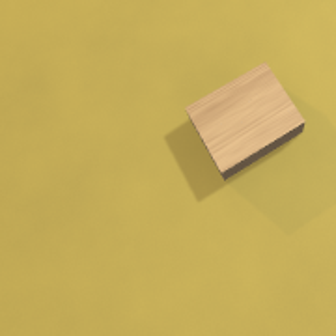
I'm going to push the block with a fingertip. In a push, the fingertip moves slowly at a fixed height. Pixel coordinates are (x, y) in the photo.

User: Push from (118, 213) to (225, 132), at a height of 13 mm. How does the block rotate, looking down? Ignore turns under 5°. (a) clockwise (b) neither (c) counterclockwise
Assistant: b
